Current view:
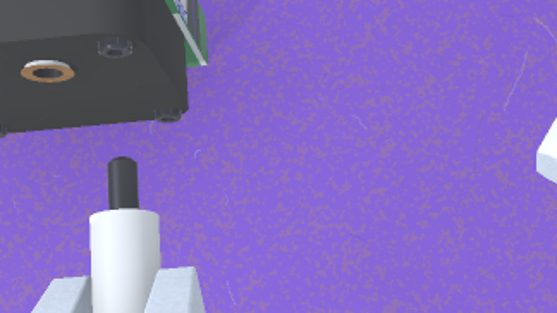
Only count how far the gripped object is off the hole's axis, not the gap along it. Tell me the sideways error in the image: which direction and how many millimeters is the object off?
Right, 13.2 mm
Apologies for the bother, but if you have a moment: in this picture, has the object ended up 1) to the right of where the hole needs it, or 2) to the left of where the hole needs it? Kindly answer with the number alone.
1
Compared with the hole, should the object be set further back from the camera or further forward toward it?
Further back
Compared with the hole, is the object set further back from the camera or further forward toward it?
Further forward
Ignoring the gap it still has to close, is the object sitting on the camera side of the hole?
Yes
